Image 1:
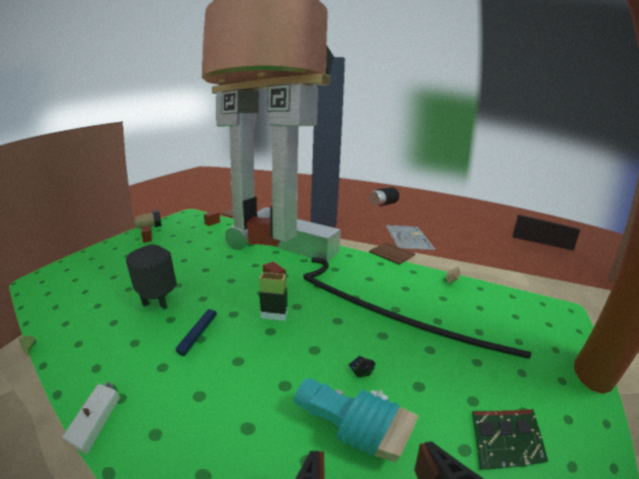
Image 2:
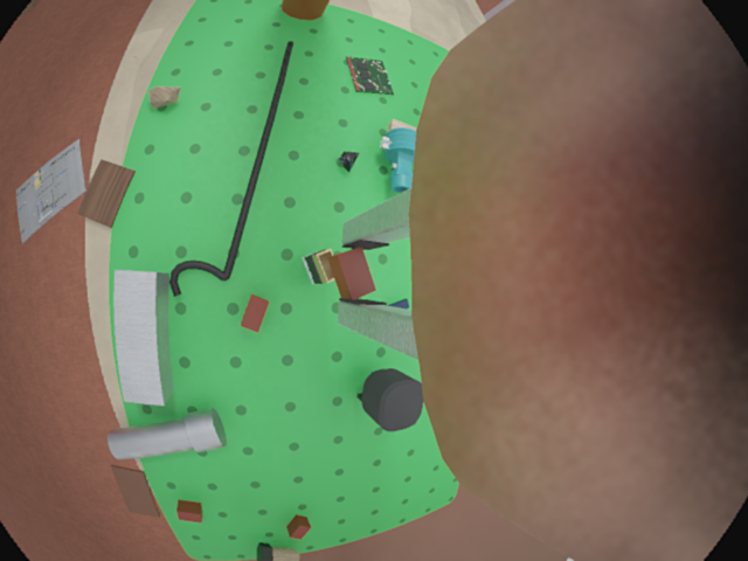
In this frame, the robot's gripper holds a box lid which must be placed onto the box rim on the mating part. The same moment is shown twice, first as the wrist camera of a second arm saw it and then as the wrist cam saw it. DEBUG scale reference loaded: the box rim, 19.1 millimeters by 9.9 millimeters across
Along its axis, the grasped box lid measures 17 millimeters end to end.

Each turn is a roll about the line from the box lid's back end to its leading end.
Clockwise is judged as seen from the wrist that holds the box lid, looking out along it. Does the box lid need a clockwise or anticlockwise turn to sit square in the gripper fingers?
clockwise
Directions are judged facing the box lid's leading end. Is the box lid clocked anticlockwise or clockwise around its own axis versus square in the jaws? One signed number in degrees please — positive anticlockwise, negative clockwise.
-23
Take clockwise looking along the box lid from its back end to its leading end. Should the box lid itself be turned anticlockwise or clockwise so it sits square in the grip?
clockwise
